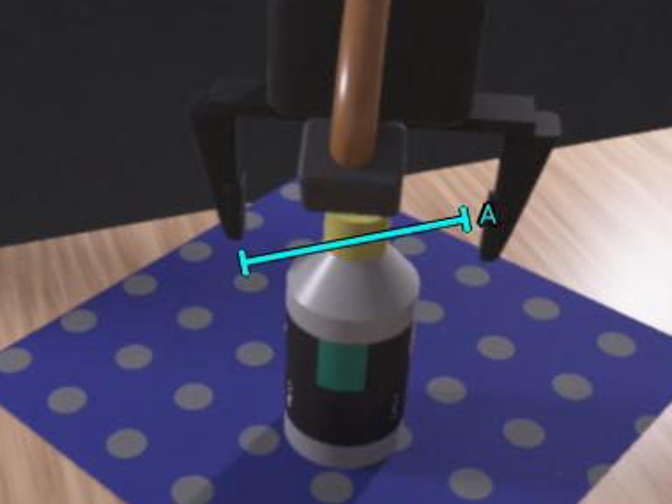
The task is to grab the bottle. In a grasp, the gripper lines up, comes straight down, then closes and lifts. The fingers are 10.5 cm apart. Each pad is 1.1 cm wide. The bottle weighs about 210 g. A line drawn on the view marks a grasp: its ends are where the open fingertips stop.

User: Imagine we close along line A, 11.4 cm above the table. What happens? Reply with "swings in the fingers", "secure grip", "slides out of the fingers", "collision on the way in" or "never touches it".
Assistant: secure grip
